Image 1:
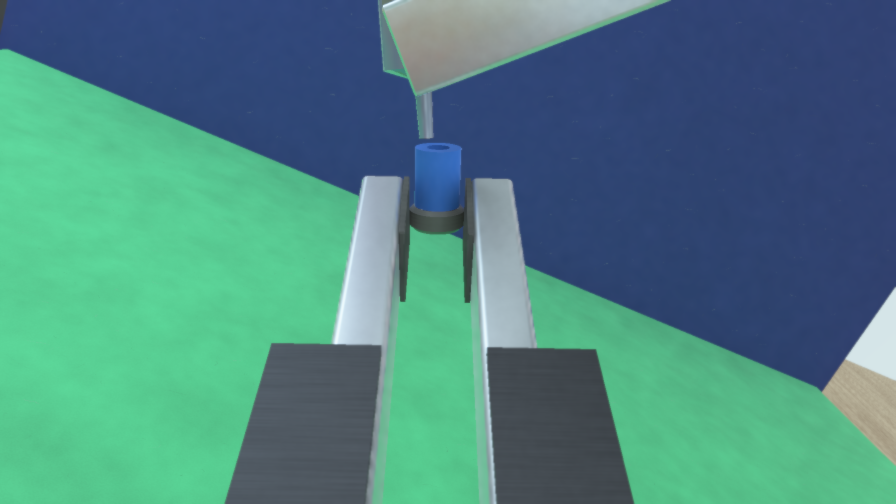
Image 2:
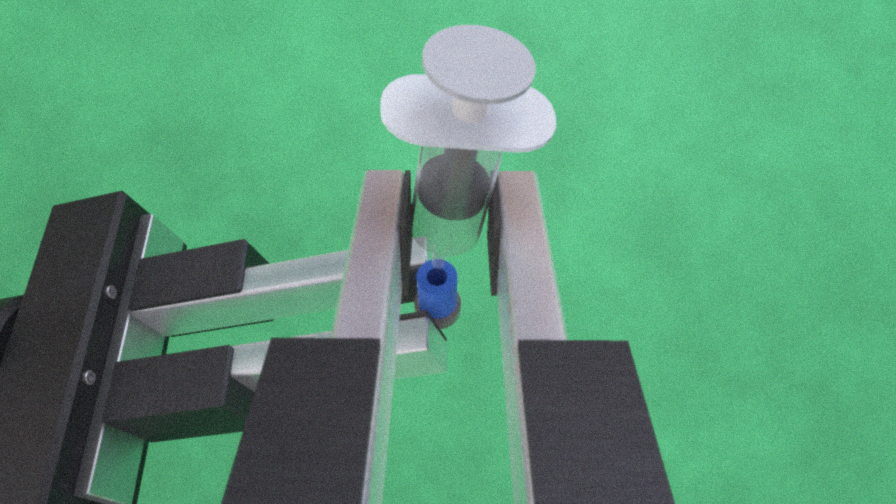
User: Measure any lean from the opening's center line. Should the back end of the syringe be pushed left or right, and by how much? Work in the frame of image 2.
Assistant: Left, 7.5°
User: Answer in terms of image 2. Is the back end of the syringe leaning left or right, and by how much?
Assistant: Right, 7.5°
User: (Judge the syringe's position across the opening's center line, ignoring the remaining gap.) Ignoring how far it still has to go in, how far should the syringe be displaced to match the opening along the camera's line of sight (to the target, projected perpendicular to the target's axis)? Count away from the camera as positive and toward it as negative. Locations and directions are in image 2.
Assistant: -3 mm
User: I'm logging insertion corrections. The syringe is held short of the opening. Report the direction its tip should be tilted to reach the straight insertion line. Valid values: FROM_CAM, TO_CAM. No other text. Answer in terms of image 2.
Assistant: FROM_CAM
